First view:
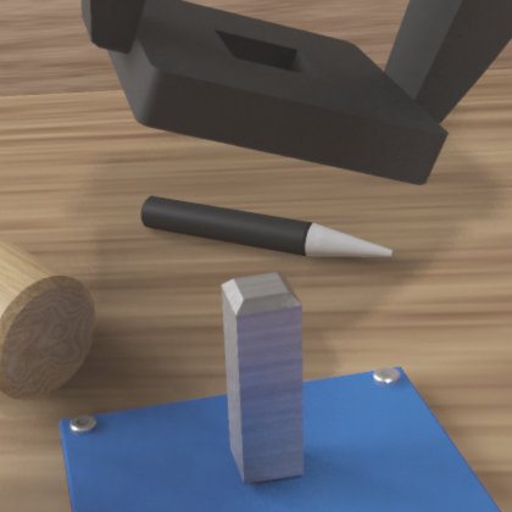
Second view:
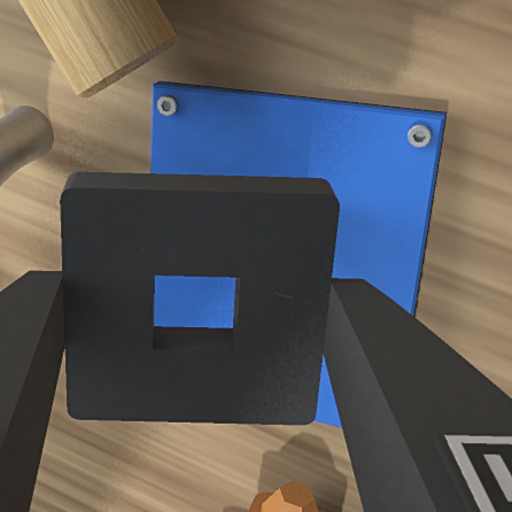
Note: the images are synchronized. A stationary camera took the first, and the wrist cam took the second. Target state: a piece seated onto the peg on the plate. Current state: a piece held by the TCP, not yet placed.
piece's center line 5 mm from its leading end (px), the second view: [195, 304]
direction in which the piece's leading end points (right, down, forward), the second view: [0.01, -0.39, 0.92]
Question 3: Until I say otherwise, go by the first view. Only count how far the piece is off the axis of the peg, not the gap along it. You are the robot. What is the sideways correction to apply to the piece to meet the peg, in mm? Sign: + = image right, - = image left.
+0.6 mm
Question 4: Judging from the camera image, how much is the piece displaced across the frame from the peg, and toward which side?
0.6 mm toward the left
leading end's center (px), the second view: [194, 292]
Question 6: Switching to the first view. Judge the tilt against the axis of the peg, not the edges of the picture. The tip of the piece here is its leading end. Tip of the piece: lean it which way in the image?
Right
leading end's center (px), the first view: [250, 102]
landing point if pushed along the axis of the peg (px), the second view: [242, 236]
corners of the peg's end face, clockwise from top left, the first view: [233, 278], [276, 272], [288, 292], [243, 299]
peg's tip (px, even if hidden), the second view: [238, 258]
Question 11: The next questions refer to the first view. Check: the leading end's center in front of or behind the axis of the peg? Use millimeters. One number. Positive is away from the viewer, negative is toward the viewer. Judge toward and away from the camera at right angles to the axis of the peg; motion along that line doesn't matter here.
+5.9
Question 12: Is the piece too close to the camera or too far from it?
Too far
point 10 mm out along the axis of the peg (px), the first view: [258, 237]
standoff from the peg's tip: 33.6 mm
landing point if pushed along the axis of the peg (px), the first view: [256, 271]
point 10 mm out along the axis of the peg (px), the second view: [225, 274]
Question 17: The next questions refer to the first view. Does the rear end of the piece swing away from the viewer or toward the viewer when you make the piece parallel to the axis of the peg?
toward
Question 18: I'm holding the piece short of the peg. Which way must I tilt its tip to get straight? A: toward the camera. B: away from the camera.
B
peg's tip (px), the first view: [260, 285]
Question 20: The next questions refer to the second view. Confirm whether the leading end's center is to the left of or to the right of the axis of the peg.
right
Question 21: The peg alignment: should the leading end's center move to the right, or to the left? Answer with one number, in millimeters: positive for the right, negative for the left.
-0.9
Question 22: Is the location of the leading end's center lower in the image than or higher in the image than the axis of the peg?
higher
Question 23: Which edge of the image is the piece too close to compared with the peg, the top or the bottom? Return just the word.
top
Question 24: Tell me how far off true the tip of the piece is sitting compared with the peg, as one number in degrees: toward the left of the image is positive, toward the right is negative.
21°
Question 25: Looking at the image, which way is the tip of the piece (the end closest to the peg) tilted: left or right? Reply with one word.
left
